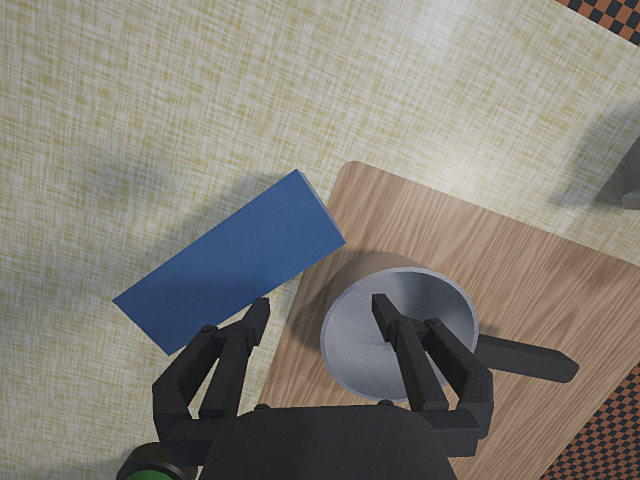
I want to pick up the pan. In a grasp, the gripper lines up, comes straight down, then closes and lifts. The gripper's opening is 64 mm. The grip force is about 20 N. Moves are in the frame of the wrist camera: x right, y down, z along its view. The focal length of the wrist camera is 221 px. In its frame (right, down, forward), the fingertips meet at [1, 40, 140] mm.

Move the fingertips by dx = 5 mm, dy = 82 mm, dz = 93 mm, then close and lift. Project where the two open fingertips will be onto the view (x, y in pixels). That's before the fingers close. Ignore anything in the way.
[295, 357] and [355, 355]

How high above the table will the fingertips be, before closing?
13 mm

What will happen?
A finger hits the pan on the way in.

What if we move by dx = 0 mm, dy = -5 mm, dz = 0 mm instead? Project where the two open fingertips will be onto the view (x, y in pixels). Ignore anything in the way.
[270, 297] and [371, 294]

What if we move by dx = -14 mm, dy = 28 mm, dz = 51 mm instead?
[267, 320] and [342, 317]

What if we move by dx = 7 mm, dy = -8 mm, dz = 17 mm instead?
[284, 286] and [375, 283]

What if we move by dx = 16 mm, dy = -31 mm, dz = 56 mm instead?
[302, 251] and [375, 249]

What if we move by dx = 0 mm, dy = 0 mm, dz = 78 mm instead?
[287, 281] and [353, 279]

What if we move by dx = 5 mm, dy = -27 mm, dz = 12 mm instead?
[281, 260] and [375, 257]

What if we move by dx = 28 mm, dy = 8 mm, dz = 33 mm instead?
[314, 302] and [397, 300]

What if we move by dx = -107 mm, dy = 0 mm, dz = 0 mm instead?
[99, 305] and [201, 302]
